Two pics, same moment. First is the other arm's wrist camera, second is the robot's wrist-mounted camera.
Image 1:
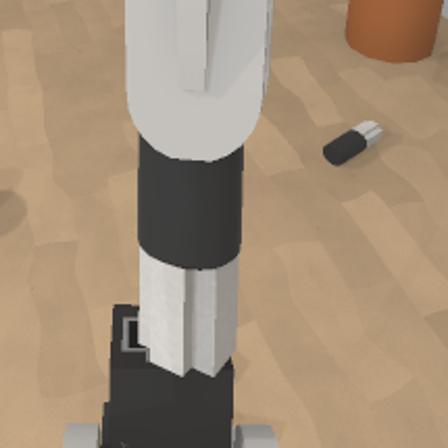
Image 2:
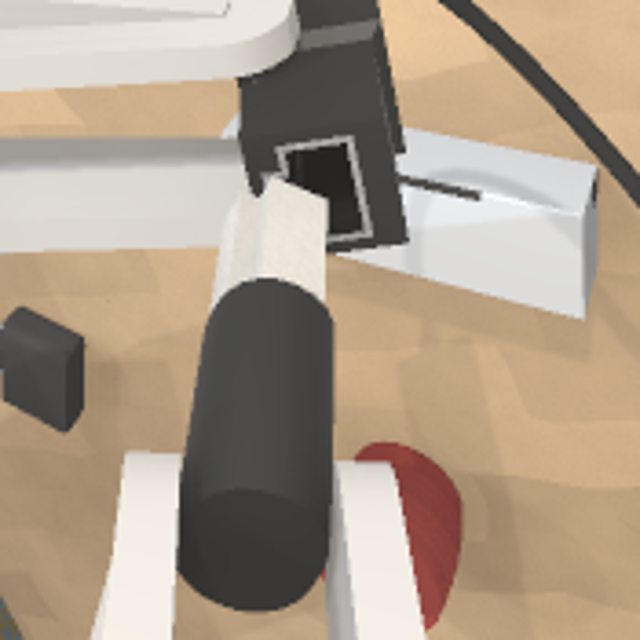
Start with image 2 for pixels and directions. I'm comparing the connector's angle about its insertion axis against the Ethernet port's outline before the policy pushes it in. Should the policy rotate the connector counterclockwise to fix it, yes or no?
Yes.
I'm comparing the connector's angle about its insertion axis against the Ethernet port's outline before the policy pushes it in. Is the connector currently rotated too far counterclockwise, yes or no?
No.
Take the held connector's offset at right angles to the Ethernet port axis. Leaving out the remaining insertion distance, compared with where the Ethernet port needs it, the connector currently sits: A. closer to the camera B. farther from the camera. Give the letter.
B
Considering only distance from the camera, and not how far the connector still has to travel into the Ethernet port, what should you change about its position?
Move it closer to the camera
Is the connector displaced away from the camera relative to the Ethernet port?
Yes
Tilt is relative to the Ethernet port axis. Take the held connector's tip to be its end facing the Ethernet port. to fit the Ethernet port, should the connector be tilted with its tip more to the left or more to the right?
left
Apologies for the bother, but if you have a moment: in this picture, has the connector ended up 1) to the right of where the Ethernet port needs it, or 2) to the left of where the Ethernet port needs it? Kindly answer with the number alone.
2
